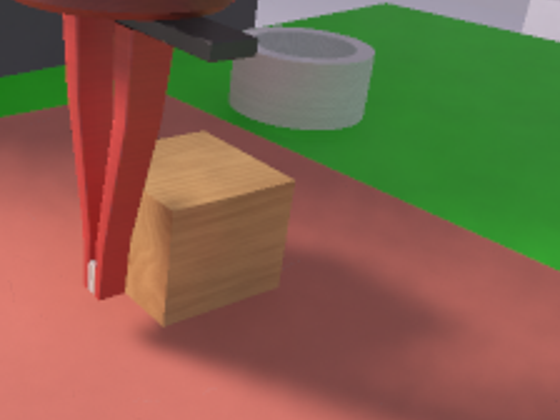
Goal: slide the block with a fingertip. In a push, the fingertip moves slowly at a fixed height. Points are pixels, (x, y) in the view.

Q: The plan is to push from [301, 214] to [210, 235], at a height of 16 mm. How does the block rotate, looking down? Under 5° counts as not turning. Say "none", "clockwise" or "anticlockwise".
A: none
